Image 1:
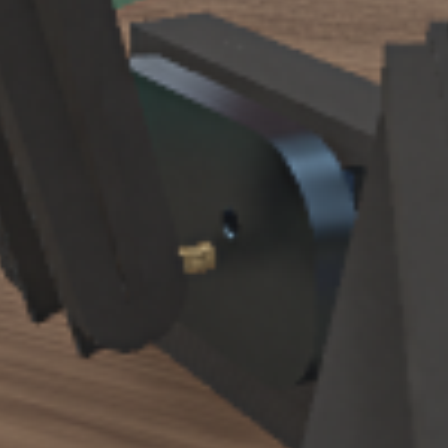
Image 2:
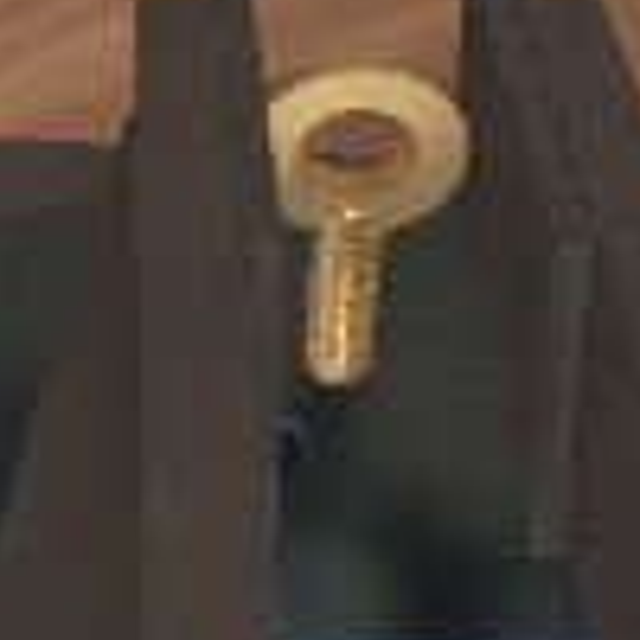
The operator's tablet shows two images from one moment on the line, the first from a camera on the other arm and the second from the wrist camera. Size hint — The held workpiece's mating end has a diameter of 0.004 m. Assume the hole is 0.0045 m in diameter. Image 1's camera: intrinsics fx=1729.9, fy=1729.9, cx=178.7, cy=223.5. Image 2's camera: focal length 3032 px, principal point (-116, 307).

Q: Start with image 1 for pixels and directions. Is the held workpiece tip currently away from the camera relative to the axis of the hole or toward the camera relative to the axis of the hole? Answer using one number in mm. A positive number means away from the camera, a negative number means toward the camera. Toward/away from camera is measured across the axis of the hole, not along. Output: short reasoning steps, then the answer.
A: Image 1: tip at (209, 255), hole at (230, 222)
Image 2: tip at (337, 361), hole at (271, 446)
Let g be the gap along the axis, d the offset away from image 1's camera, and s the offset downward in image 1
s ≈ 4.3 mm
In image 1 it looks 4.1 mm out along the axis: 0.88 g + 0.47 d = 4.1
In image 2 it looks 3.3 mm across the axis (right is positive): 0.85 d - 0.53 s = 3.3
Solving: g = 1.2 mm, d = 6.6 mm
Answer: 6.6
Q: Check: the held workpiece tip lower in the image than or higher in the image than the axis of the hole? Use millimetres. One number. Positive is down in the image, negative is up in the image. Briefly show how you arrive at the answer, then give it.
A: Tip at (209, 255), hole at (230, 222)
Gap along the axis ≈ 1.2 mm
Pushed straight in, it lands at (216, 254)
Its miss has a component of 28.4 px down in the image
Scale that way ≈ 6.67 px/mm
Offset = 28.4 / 6.67 = 4.3 mm
Answer: 4.3
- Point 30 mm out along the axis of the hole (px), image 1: (46, 262)
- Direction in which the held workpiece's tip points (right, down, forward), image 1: [0.85, -0.16, 0.51]
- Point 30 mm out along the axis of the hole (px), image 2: (326, 60)
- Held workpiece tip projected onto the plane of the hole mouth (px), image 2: (334, 375)
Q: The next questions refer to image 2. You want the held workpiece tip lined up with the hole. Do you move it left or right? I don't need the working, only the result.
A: Left
